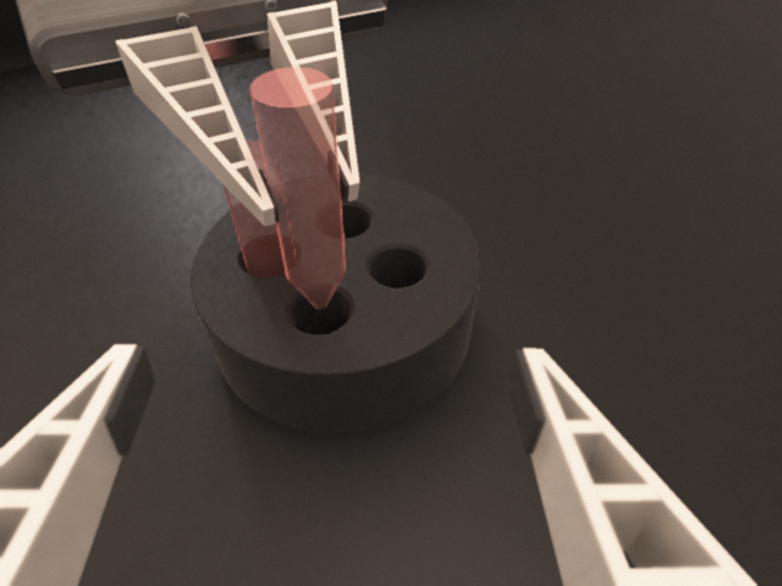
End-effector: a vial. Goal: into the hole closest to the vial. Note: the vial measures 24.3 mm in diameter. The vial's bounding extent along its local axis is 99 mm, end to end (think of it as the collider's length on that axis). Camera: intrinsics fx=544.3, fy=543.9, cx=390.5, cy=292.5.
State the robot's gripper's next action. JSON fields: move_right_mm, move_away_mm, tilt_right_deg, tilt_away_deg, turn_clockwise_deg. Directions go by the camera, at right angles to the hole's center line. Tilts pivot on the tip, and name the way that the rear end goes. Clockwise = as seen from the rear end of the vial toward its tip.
{"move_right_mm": -0.5, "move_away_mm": 0.3, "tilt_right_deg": -1, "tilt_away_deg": 1, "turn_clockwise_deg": 0}
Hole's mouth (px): (320, 308)
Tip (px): (320, 303)
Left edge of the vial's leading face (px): (313, 304)
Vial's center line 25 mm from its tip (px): (315, 263)
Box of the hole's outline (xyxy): [289, 286, 350, 332]
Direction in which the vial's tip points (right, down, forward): [-0.01, 0.67, 0.75]
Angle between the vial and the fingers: 74°
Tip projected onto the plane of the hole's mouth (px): (321, 308)
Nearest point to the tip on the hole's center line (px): (319, 303)
